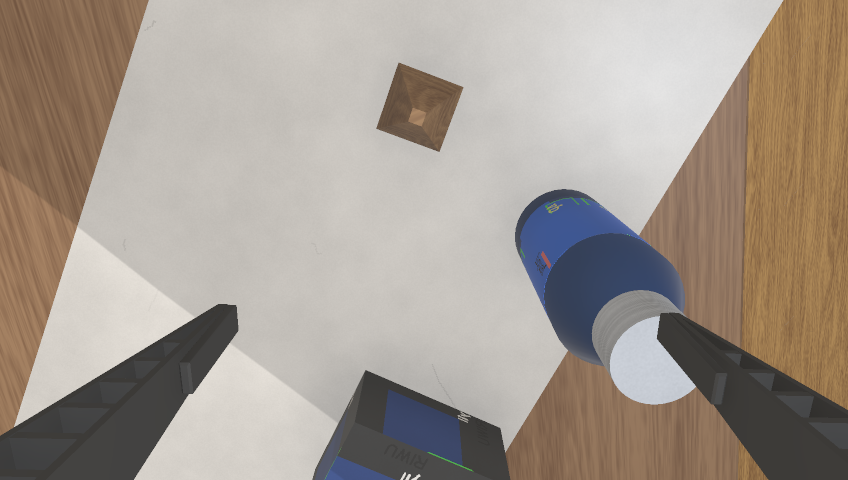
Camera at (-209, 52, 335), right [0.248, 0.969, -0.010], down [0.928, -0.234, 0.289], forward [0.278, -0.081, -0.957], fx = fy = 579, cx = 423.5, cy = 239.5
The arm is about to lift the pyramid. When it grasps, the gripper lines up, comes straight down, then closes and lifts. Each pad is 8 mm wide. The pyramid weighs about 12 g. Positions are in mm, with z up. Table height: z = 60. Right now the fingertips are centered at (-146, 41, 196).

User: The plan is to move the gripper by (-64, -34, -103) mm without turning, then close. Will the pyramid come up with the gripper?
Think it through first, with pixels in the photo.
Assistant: Open fingertips: (186, 91) and (456, 96)
Their height above the table: 33 mm
Way in: clear.
The fingers overlap it by 15 mm from their tips.
Width at the pads: 13 mm
Once gripped, the pads press on it about 15° from head-on.
Weight: about 12 g
Center of mass: (418, 110), 5 mm horizontally from the middle of where it's gripped
The pads can hold that.
Answer: Yes

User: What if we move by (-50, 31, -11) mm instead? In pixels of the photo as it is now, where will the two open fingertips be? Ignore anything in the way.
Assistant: (300, 93) and (736, 101)

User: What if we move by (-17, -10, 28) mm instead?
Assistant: (123, 311) and (652, 321)

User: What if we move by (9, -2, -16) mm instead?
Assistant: (258, 325) and (633, 332)

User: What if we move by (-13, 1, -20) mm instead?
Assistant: (246, 247) and (626, 254)

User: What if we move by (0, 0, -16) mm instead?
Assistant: (255, 295) and (637, 303)

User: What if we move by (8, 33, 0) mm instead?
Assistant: (365, 316) and (787, 324)

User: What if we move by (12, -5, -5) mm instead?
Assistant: (241, 351) and (639, 359)

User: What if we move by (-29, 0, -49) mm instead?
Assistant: (255, 176) and (589, 182)
